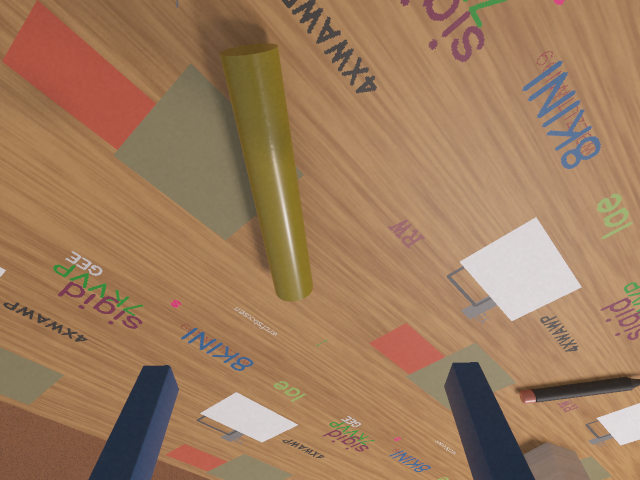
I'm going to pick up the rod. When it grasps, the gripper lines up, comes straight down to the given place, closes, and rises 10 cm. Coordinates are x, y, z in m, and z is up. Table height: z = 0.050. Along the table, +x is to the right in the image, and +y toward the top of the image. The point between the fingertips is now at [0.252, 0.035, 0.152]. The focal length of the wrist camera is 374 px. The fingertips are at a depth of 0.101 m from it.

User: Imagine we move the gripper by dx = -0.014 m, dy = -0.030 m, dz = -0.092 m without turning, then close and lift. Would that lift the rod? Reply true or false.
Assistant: true

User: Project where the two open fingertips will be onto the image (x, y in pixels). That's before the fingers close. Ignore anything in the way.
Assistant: [213, 252] and [357, 251]

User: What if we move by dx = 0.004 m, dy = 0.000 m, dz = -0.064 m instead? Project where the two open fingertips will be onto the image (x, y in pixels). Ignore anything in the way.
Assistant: [231, 236] and [412, 236]

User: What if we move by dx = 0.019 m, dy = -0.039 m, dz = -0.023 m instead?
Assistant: [267, 382] and [460, 380]

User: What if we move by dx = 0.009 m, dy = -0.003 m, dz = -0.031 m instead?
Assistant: [231, 301] and [446, 299]

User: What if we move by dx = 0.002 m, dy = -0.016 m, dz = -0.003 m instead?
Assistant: [198, 401] and [441, 398]
